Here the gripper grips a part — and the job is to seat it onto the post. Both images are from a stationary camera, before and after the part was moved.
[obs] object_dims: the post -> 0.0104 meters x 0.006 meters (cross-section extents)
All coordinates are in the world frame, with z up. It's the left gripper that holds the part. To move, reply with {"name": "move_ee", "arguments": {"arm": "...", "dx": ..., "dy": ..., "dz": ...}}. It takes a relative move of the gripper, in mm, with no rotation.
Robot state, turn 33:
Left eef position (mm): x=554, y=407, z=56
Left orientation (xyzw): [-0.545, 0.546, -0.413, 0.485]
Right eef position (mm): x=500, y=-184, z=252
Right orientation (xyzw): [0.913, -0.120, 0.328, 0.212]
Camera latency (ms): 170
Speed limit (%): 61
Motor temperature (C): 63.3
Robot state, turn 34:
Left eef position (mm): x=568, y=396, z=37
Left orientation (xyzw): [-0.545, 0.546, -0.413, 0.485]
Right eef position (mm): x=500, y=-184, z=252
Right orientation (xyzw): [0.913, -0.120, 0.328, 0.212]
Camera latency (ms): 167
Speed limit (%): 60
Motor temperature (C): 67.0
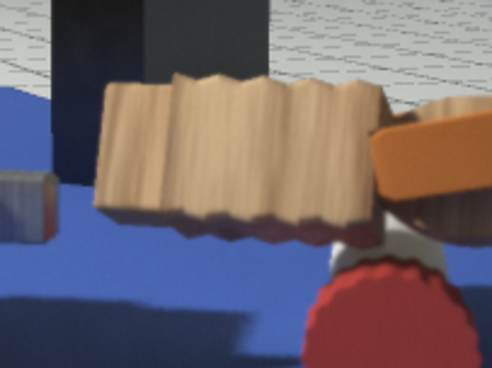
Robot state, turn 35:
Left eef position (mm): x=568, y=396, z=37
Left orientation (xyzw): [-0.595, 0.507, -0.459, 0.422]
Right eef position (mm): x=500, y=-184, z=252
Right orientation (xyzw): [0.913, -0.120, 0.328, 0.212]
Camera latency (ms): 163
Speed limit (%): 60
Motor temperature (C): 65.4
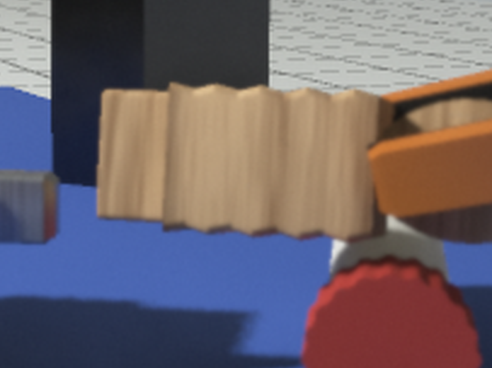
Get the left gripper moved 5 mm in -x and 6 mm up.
{"name": "move_ee", "arguments": {"arm": "left", "dx": -5, "dy": 0, "dz": 6}}
